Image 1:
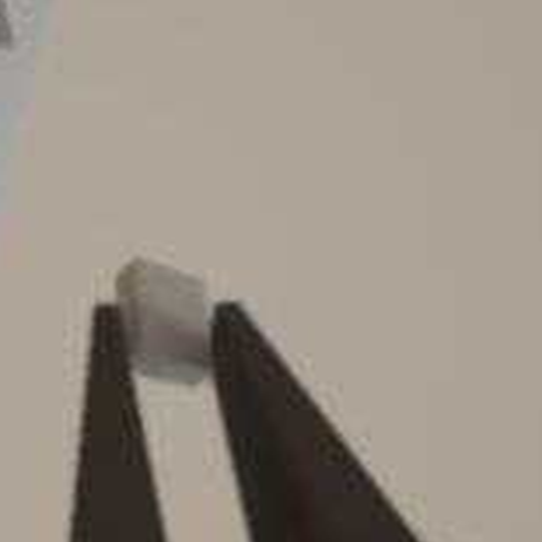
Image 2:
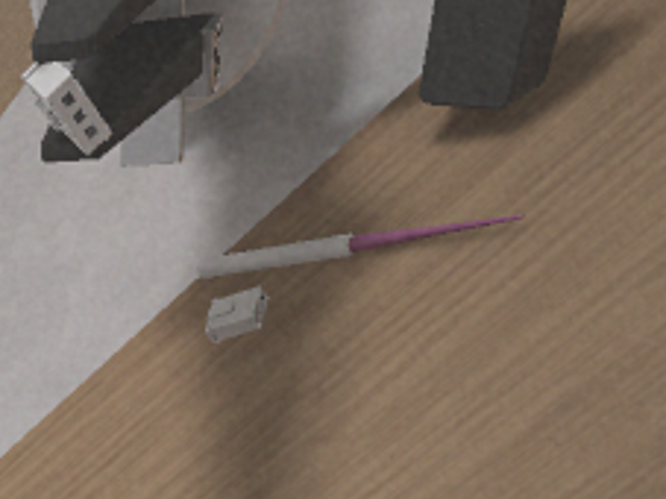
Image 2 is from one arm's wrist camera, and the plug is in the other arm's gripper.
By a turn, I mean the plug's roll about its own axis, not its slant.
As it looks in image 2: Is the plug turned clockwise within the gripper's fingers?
No
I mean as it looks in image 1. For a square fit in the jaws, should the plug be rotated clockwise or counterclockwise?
Counterclockwise
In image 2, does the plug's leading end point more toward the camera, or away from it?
Toward
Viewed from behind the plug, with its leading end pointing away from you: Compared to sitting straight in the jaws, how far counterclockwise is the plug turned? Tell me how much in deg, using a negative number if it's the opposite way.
-31
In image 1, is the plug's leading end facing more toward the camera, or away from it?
Away
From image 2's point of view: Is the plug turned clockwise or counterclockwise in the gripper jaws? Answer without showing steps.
Counterclockwise
